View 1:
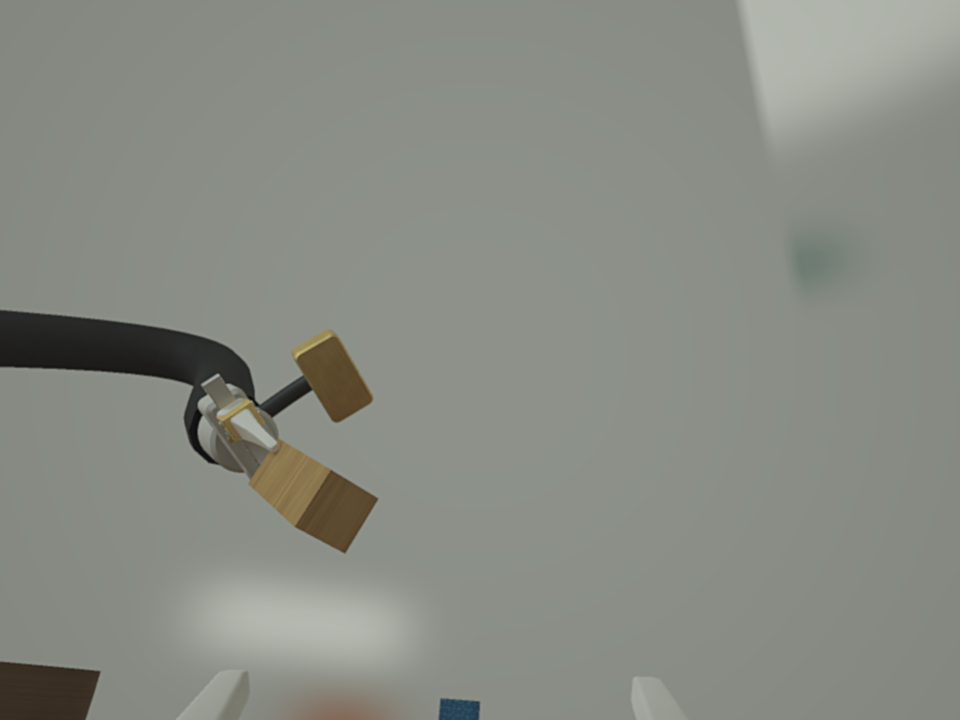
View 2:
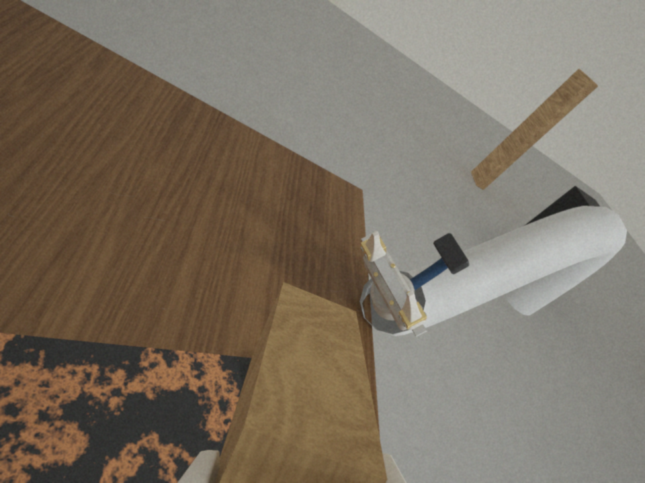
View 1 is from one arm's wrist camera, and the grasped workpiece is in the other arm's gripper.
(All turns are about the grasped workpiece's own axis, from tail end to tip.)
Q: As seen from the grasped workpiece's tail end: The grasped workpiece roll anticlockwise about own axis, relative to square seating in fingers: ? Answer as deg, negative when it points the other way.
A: -22
